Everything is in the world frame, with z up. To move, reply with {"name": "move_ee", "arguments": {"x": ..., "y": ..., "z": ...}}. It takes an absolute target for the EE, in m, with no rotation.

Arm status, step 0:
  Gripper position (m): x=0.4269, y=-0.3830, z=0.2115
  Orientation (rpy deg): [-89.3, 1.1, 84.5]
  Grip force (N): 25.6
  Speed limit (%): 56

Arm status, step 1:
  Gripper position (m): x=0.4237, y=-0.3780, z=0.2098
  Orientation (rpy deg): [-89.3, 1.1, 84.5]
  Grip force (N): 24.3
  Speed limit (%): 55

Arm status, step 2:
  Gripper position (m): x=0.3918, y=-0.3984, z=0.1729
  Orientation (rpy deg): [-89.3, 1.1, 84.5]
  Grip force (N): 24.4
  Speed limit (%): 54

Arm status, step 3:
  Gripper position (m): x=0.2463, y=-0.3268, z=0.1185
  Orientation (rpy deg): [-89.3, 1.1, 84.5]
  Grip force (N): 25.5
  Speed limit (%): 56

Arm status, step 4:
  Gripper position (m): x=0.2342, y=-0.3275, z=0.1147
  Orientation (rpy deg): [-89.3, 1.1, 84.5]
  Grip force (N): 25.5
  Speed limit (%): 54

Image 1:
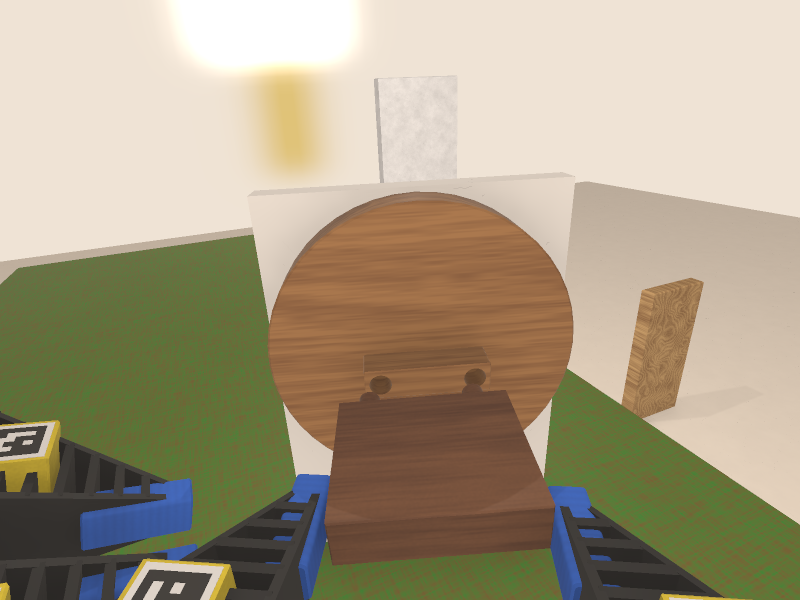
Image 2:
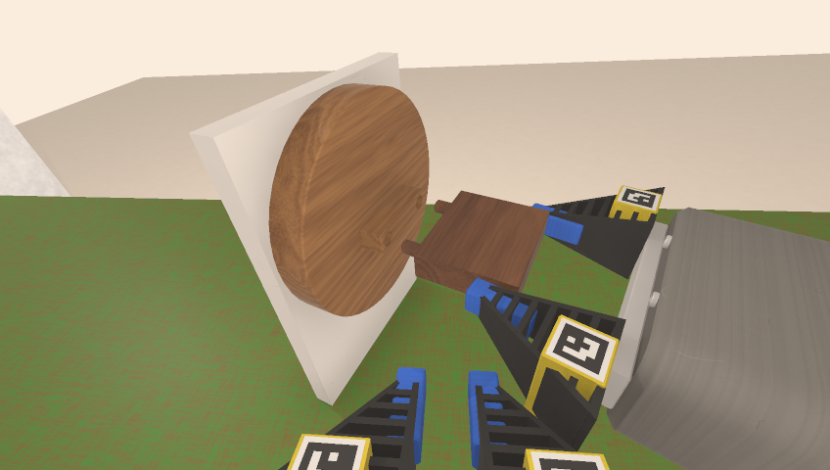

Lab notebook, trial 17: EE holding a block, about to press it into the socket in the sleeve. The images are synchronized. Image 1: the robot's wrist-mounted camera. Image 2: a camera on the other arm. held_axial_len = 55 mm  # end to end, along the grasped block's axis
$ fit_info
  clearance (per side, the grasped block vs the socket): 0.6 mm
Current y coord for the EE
-0.3275
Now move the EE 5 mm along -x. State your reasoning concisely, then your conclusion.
Now at x=0.2342, y=-0.3275, z=0.1147
Move by x=-0.0050, y=0.0000, z=0.0000
x: 0.2342 - 0.0050 = 0.2292
y: -0.3275 + 0.0000 = -0.3275
z: 0.1147 + 0.0000 = 0.1147
Answer: {"name": "move_ee", "arguments": {"x": 0.2292, "y": -0.3275, "z": 0.1147}}
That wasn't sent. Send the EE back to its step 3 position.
{"name": "move_ee", "arguments": {"x": 0.2463, "y": -0.3268, "z": 0.1185}}
